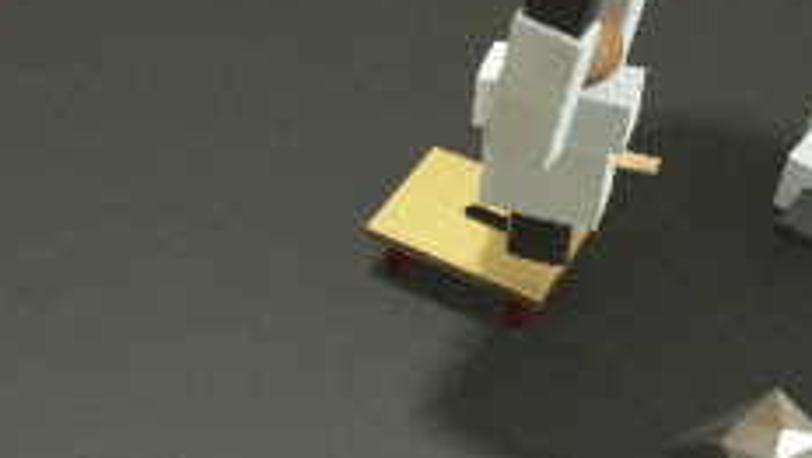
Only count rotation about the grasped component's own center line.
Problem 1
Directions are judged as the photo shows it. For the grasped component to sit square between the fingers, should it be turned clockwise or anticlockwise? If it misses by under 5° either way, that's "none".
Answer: Clockwise

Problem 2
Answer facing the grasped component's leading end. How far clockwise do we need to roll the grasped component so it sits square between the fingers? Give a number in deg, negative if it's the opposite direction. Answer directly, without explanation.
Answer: -11

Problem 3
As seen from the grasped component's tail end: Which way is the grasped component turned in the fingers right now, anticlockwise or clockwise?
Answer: Anticlockwise
